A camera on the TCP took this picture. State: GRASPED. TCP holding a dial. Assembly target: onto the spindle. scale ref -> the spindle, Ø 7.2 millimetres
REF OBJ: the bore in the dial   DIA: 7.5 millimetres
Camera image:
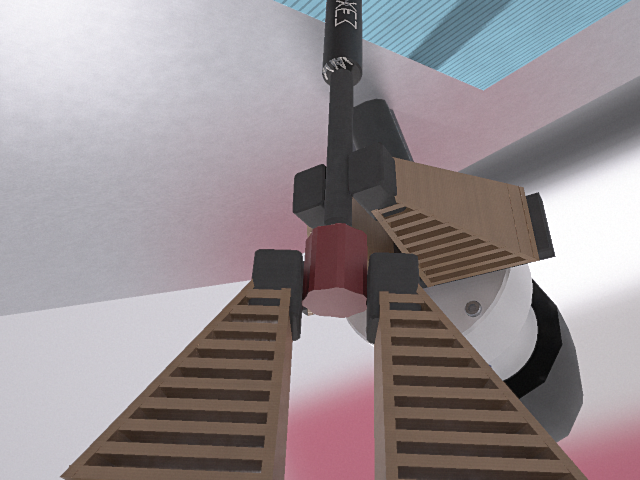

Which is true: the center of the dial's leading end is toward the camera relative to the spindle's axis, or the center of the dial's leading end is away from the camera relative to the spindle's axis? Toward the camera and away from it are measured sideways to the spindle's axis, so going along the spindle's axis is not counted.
Toward

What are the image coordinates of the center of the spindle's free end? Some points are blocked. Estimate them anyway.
[337, 229]

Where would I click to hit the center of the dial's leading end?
[337, 240]

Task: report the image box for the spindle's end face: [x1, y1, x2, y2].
[329, 224, 346, 234]

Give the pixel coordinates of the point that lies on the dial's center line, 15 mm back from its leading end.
[335, 297]

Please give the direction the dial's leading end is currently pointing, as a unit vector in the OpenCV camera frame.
[0.05, -0.83, 0.55]

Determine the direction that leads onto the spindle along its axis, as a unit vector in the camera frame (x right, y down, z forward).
[0.04, -0.84, 0.55]

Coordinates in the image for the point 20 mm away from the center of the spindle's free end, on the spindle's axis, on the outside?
[335, 300]

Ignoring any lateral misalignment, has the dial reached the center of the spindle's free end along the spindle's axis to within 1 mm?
No

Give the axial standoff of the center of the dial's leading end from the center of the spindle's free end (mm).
8.0 mm

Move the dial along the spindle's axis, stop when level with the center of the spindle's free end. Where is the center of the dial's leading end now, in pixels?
[338, 212]

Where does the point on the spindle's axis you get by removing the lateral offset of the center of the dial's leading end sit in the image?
[336, 256]
